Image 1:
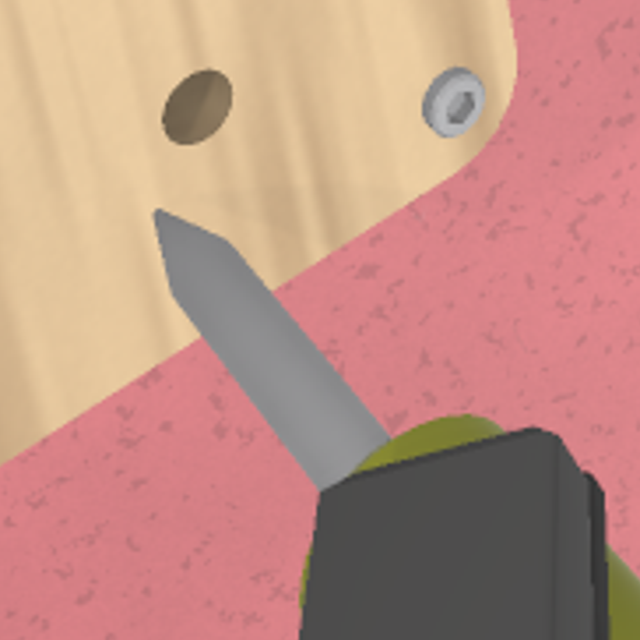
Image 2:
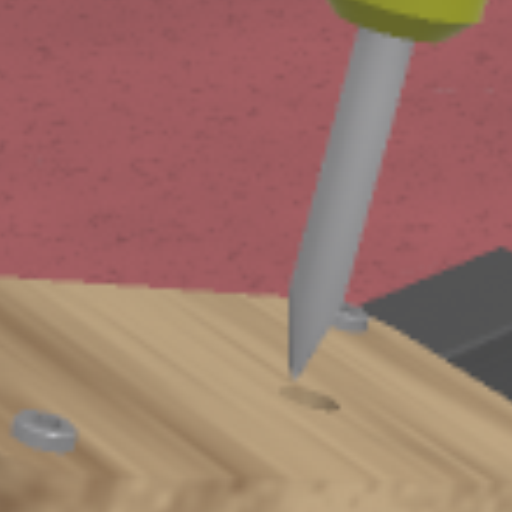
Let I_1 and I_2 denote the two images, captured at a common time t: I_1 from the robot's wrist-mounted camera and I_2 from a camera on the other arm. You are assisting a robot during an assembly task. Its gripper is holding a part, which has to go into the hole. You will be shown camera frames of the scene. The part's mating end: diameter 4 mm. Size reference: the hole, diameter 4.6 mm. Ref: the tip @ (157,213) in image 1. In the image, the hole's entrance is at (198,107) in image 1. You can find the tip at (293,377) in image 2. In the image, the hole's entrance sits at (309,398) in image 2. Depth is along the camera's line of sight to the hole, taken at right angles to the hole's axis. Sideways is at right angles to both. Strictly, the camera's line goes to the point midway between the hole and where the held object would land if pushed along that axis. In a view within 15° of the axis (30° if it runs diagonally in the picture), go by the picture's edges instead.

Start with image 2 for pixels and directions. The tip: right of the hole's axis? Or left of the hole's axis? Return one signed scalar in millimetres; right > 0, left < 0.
-1.5

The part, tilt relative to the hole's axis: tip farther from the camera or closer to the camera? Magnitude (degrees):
farther, 1°

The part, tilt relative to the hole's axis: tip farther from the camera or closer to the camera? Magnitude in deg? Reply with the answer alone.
farther, 1°

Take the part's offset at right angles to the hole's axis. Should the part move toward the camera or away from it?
away

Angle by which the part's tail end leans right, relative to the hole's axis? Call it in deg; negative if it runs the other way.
-1

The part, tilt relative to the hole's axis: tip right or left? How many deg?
right, 1°
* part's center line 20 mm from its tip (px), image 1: (328,429)
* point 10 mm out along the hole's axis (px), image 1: (282,192)
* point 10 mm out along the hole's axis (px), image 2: (347,272)
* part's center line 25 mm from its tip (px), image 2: (384,42)
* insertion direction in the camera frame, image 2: [-0.27, 0.90, 0.35]
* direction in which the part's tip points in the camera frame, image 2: [-0.25, 0.89, 0.38]
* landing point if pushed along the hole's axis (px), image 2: (283,412)
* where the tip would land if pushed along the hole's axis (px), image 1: (136,189)
